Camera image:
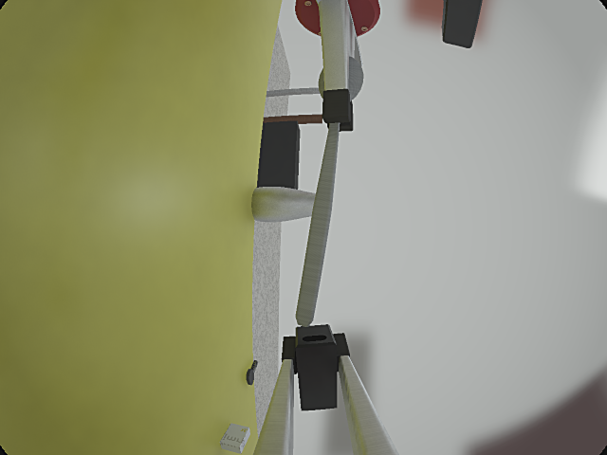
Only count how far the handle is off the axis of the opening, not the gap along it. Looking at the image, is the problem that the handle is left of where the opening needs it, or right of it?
It's left of it.
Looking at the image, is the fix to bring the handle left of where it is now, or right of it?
The fix is to bring it right.
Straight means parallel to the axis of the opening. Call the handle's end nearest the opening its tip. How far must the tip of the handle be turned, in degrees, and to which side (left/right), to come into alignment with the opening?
12 degrees, right
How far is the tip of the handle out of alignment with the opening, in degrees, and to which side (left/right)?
12 degrees, left
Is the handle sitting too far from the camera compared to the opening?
Yes
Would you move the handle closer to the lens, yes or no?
Yes
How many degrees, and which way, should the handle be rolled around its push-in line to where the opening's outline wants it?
21° counterclockwise.
